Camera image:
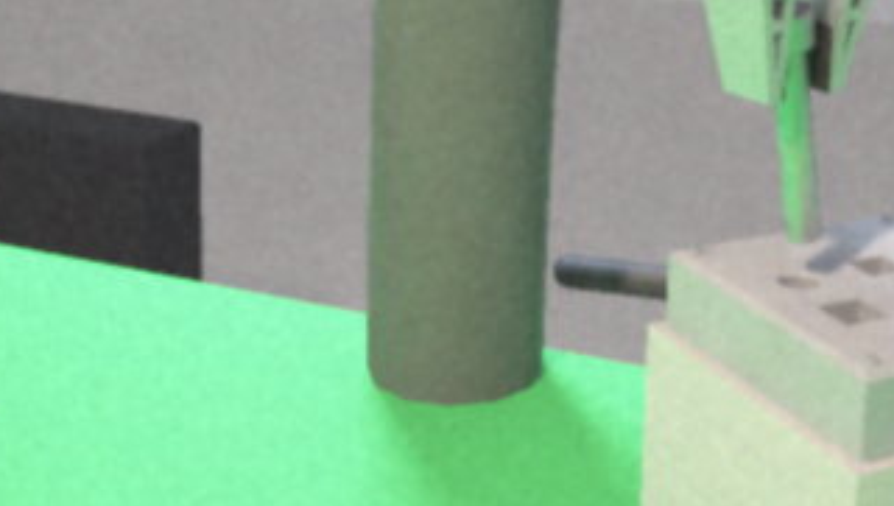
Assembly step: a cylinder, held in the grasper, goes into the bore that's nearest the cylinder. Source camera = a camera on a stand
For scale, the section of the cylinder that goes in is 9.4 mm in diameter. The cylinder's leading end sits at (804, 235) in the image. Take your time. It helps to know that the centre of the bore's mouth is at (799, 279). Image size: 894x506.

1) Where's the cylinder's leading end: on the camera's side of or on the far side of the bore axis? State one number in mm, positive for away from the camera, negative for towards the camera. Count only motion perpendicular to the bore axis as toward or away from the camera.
-0.2

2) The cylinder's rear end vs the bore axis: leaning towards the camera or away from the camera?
towards

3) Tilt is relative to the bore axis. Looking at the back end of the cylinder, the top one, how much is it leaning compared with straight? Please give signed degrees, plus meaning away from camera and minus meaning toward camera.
-10.3°

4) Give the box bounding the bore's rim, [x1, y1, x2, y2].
[778, 272, 820, 287]

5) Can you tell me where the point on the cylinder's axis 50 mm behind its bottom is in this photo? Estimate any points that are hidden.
(789, 61)

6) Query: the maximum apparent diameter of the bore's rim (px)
42 px

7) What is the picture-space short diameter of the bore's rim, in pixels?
15 px

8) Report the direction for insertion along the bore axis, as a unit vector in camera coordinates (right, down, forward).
[-0.03, 0.98, 0.20]

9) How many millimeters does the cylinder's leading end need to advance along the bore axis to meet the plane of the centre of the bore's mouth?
12.4 mm

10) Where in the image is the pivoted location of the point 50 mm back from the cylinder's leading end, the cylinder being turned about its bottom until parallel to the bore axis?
(815, 50)

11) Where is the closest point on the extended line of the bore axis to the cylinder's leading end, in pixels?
(801, 235)

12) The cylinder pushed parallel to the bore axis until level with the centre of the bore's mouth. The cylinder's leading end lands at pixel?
(802, 280)

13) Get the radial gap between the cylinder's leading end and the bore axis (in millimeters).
0.7 mm
